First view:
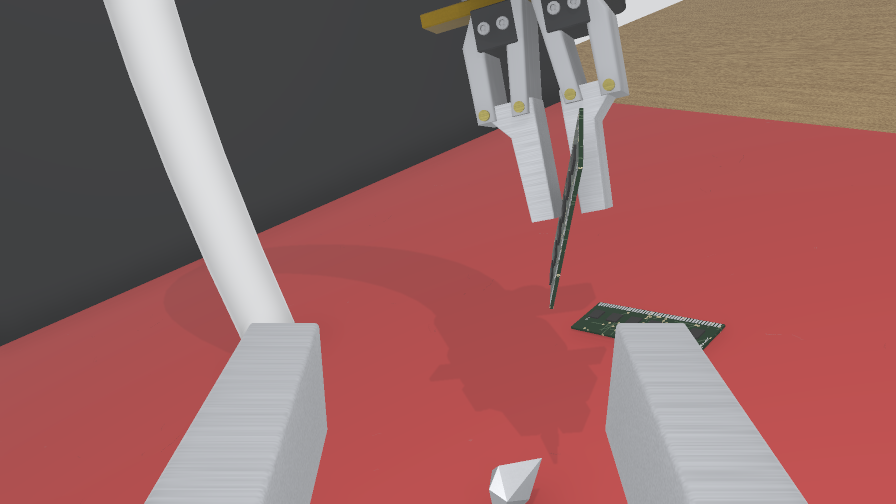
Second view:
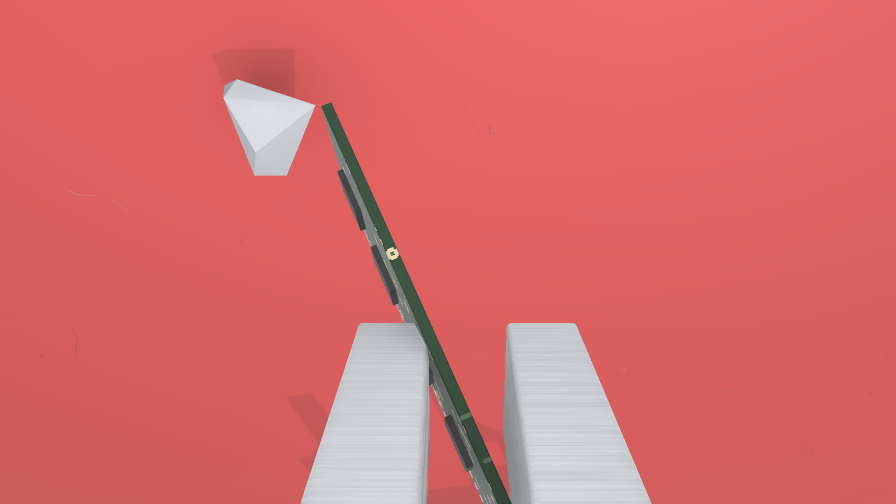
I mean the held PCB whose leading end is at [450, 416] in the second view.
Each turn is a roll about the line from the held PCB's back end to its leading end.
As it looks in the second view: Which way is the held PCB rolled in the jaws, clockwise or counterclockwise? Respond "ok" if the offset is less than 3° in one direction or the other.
Counterclockwise

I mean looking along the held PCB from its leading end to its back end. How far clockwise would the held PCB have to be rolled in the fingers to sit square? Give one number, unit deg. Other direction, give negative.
-24

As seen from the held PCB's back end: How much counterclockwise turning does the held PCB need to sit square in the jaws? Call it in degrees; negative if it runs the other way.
-24

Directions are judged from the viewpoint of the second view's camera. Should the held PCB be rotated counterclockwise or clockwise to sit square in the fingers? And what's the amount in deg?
Clockwise, 24°
